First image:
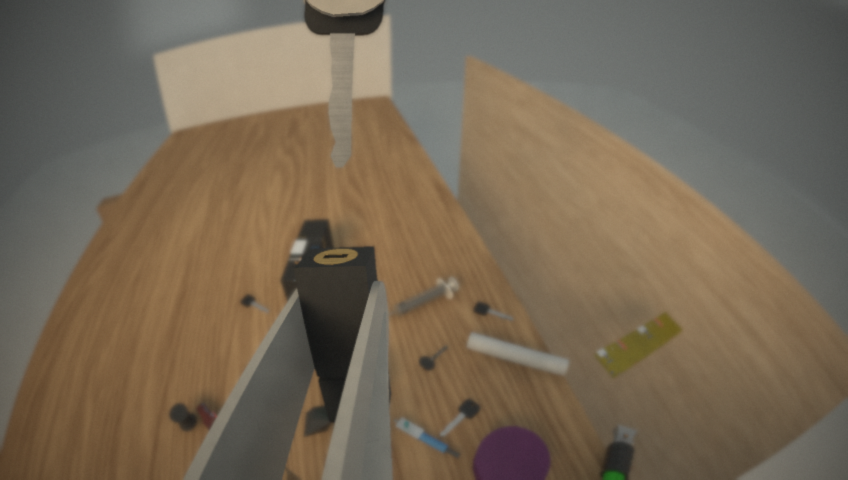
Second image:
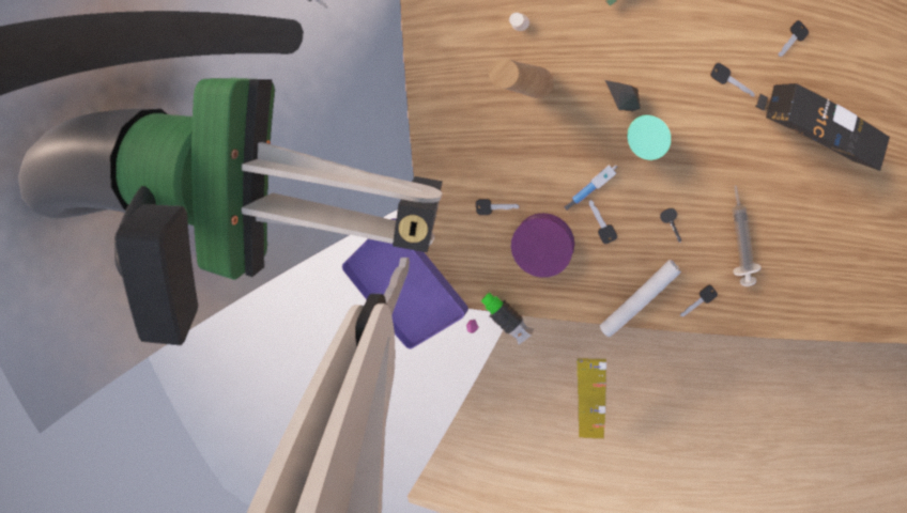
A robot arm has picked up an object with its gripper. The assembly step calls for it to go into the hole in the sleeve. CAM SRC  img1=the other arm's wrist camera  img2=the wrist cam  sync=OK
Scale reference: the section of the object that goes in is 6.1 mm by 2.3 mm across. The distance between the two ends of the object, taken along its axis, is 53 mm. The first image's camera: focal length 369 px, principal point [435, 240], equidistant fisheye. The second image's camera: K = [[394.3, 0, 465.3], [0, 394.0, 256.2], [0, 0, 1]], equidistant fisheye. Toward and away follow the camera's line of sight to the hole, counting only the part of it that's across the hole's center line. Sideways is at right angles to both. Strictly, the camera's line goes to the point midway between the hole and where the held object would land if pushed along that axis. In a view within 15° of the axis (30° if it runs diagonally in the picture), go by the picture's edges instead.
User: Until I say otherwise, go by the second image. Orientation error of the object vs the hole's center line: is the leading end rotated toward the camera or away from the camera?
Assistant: toward

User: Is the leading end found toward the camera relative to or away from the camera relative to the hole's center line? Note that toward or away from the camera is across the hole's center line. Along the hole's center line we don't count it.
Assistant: away

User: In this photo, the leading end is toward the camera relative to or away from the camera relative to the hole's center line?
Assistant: away

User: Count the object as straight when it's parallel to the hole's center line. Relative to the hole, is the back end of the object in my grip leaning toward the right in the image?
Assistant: No

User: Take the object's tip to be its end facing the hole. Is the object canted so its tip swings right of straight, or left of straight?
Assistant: Right

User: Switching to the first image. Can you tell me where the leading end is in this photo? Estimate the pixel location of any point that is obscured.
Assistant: [339, 166]

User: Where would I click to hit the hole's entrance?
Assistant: [335, 256]

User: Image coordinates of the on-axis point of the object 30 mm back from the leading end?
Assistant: [341, 49]

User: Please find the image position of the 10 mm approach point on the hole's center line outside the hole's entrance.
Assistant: [331, 220]

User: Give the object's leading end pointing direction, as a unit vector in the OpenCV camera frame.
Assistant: [-0.05, 0.94, 0.35]

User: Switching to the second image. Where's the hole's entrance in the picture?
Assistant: [413, 228]

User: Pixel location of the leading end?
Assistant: [406, 259]

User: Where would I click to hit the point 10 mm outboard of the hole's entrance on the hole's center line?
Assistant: [409, 237]

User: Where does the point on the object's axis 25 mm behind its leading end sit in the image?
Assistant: [390, 298]

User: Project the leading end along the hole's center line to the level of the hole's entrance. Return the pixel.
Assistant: [414, 236]

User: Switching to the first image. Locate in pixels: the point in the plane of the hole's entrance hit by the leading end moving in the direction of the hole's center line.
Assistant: [348, 254]

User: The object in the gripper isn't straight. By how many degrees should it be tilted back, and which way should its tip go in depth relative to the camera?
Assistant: 4°, tip toward the camera
